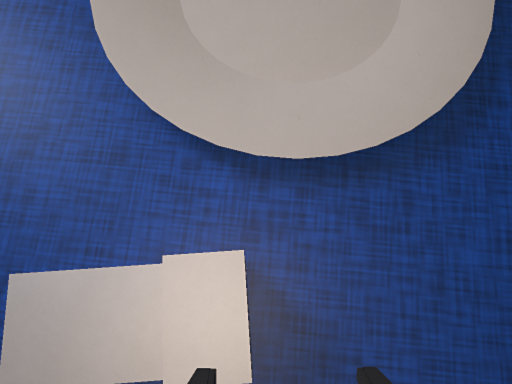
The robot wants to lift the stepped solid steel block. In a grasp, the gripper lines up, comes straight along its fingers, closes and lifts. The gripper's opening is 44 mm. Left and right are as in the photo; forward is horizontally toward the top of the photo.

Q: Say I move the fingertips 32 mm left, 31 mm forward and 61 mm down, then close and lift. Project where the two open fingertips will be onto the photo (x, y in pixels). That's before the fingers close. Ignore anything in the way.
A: (163, 284) and (255, 284)

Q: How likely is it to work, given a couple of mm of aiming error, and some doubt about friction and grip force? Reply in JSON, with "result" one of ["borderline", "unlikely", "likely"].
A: {"result": "likely"}

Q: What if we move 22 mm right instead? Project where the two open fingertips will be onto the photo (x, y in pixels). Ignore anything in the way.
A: (285, 374) and (424, 373)
